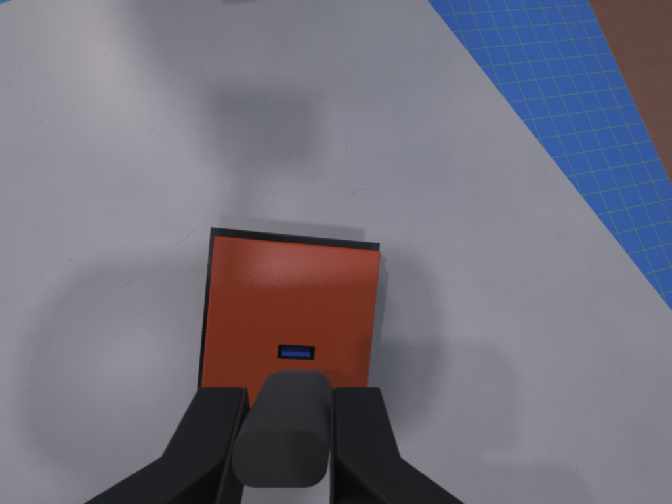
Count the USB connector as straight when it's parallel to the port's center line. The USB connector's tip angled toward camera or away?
away
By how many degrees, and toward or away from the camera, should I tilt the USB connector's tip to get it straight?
3.2 degrees, toward the camera.
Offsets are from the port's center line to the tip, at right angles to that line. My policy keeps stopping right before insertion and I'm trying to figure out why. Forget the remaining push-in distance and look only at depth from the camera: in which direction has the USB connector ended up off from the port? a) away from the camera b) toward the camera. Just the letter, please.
b
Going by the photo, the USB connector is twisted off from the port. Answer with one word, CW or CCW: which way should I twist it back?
CW
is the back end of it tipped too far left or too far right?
left
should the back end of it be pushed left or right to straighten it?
right
